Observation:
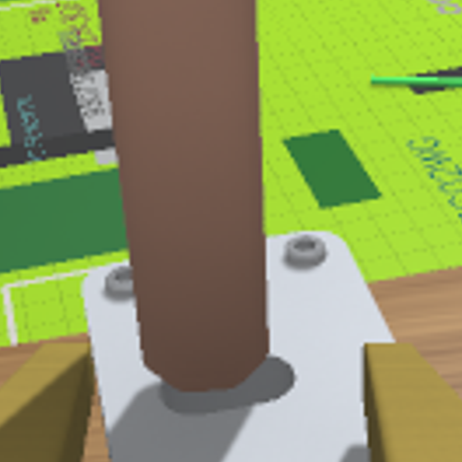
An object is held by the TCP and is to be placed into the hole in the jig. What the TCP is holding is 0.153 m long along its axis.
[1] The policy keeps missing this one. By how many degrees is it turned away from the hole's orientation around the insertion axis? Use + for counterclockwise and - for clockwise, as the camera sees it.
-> -8°
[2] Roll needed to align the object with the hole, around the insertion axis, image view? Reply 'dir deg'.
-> ccw 8
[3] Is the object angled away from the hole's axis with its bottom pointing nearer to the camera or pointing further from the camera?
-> Further
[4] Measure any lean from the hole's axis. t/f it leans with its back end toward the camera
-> true
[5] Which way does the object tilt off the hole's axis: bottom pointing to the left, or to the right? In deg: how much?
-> Left, 1°
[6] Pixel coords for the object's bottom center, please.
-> [207, 376]
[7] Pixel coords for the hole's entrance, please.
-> [227, 383]
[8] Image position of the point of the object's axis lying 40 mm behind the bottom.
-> [182, 71]
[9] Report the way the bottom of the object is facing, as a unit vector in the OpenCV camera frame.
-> [0.03, 0.76, 0.65]
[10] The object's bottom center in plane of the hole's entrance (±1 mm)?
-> Yes
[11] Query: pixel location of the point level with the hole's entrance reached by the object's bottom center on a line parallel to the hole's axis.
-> [208, 379]
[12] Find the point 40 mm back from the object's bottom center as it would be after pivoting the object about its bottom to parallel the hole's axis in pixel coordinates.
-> [173, 46]
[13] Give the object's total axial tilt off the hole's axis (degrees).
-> 7°
